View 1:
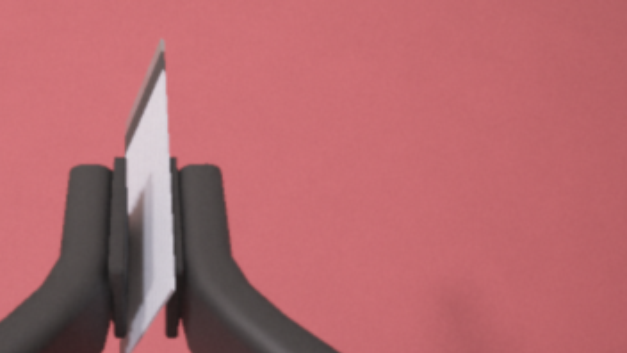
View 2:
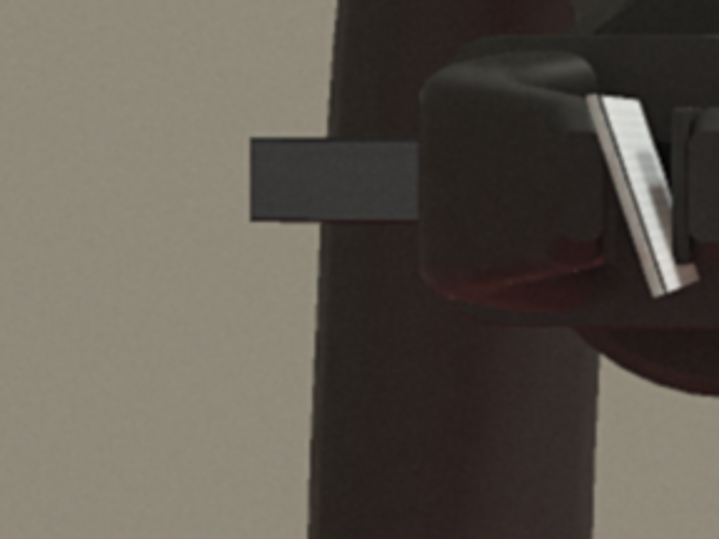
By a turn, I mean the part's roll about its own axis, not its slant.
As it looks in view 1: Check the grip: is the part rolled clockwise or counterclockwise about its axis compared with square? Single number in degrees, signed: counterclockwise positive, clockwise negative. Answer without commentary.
-19

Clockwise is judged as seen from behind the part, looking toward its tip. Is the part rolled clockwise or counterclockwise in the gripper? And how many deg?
Clockwise, 19°
